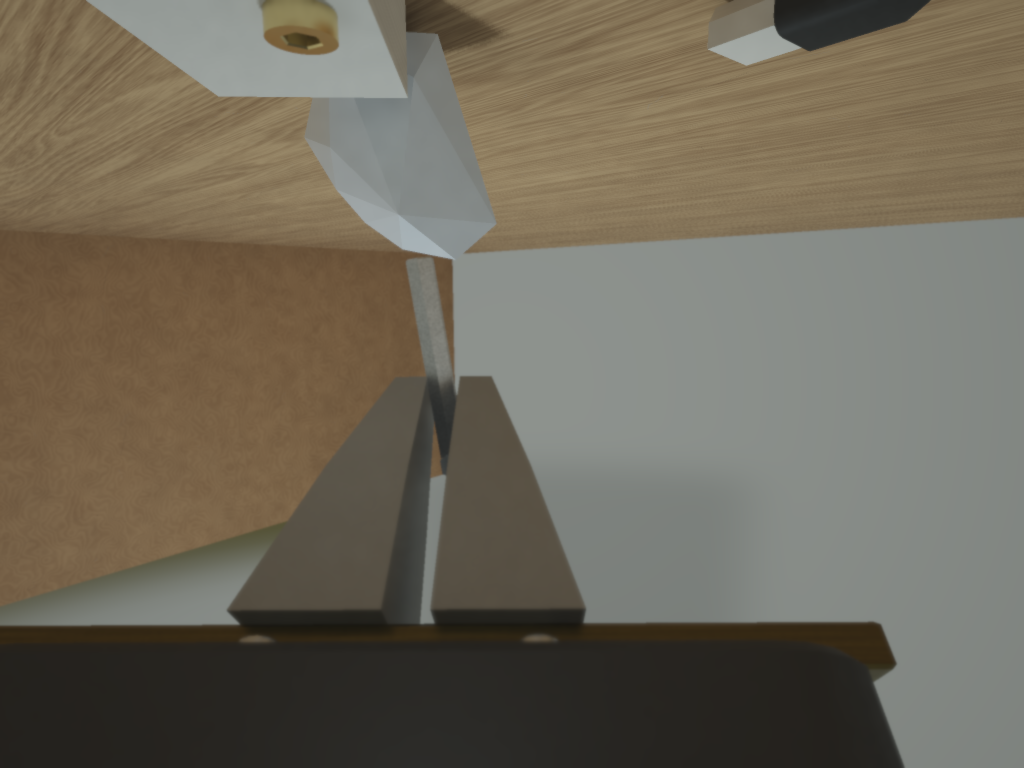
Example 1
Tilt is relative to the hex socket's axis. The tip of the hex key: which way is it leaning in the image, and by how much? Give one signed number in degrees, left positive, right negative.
8°
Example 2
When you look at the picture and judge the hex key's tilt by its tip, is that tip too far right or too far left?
The tip is too far left.
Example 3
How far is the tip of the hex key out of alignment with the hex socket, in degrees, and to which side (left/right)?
8 degrees, left
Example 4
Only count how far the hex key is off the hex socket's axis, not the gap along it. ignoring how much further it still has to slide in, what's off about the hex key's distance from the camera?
it's too far
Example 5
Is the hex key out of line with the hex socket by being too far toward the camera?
No
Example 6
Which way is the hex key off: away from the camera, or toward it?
away
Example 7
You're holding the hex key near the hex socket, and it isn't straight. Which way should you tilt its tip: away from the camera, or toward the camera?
toward
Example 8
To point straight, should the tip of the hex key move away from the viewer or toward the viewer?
toward
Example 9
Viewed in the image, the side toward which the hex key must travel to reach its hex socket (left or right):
Left
